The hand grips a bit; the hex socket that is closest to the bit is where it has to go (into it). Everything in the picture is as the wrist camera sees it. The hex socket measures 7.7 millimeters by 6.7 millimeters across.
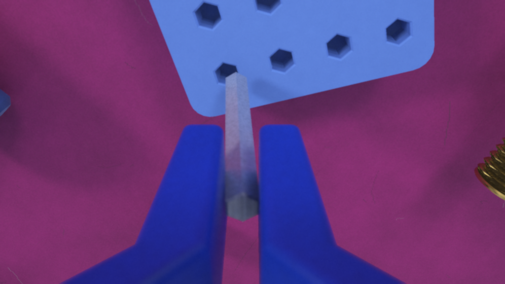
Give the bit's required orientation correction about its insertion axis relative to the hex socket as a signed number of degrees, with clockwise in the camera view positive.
-15°

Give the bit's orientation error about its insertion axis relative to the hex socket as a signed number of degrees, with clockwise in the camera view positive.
15°

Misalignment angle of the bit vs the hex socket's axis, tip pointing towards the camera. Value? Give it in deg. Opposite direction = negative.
-1

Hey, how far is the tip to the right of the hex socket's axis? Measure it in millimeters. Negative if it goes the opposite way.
3.0

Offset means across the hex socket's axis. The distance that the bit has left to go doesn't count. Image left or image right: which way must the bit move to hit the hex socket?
Image left

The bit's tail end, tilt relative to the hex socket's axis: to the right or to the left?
right

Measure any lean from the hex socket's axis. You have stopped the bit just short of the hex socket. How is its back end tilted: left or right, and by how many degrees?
Right, 3°
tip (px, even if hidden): [236, 82]
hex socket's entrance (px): [227, 75]
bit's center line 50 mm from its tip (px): [241, 193]
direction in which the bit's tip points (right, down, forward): [-0.06, -0.53, 0.85]
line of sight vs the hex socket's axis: 24 deg
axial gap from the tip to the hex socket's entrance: 5.2 mm
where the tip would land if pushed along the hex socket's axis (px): [236, 75]
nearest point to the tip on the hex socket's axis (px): [226, 82]
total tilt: 3 deg
